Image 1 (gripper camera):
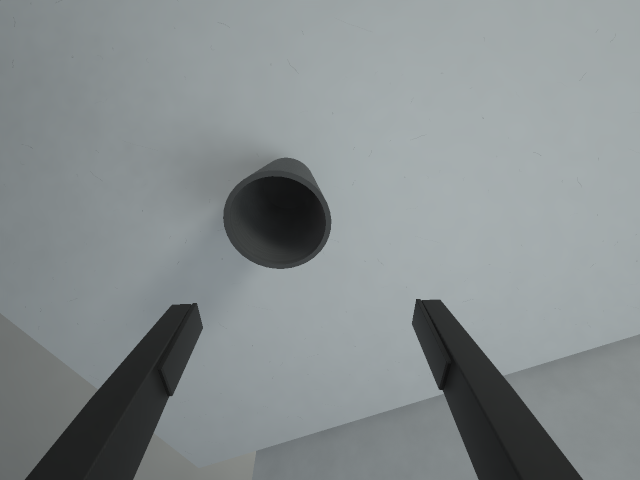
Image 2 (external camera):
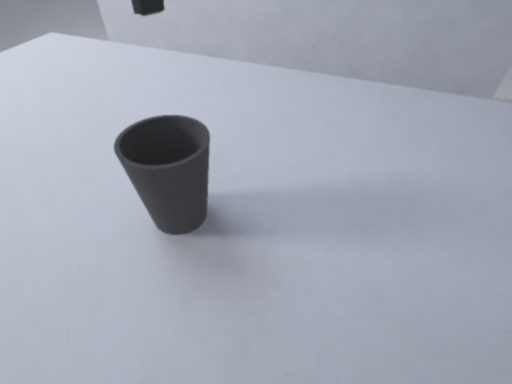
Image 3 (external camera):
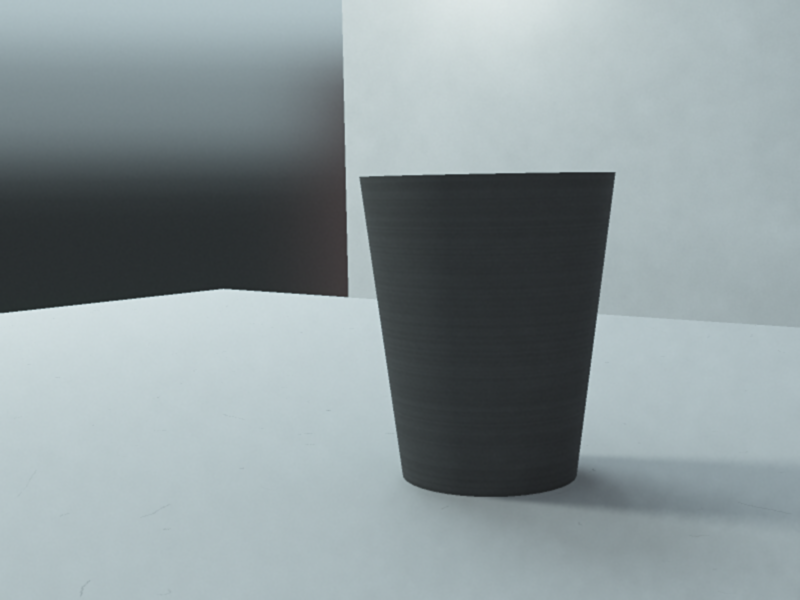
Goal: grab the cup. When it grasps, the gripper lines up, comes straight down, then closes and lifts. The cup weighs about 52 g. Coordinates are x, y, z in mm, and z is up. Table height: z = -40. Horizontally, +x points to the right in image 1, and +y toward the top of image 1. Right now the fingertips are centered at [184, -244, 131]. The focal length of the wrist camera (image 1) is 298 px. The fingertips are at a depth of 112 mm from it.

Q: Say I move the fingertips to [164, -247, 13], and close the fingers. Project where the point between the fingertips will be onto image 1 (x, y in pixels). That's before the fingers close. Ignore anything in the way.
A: [283, 205]

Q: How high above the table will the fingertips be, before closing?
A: 53 mm

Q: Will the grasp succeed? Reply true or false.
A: true

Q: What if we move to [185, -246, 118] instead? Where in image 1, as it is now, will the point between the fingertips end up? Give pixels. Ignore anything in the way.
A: [312, 295]

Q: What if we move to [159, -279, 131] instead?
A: [250, 375]

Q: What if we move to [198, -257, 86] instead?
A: [336, 274]

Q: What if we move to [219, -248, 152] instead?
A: [417, 365]
